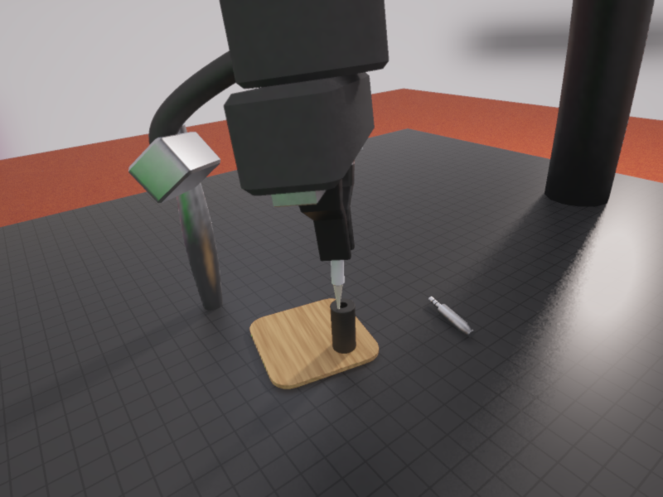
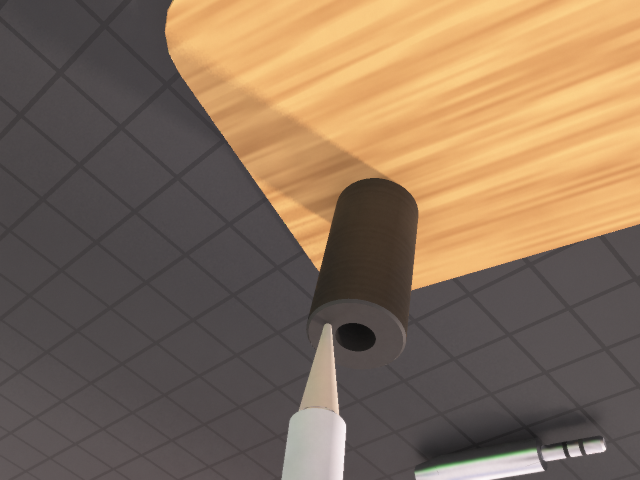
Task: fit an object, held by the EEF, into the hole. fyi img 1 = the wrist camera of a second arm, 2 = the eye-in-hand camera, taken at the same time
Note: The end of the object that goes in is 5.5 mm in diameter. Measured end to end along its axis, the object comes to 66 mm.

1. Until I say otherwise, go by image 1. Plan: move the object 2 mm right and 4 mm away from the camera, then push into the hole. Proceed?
No. Tilt the object's tail end 5° towards the camera, pivoting on its tip. Then make that move, and slide it straight in.
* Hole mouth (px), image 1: (342, 305)
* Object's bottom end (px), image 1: (338, 308)
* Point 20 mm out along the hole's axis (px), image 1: (341, 275)
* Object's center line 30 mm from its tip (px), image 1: (337, 261)
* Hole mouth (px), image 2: (355, 337)
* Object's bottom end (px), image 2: (327, 326)
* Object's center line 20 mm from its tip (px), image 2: (315, 444)
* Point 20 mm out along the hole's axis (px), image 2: (335, 454)
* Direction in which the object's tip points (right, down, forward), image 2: [0.08, -0.64, 0.76]
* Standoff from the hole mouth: 0 mm
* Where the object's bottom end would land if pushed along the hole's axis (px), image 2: (328, 325)
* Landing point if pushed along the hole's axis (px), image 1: (338, 309)
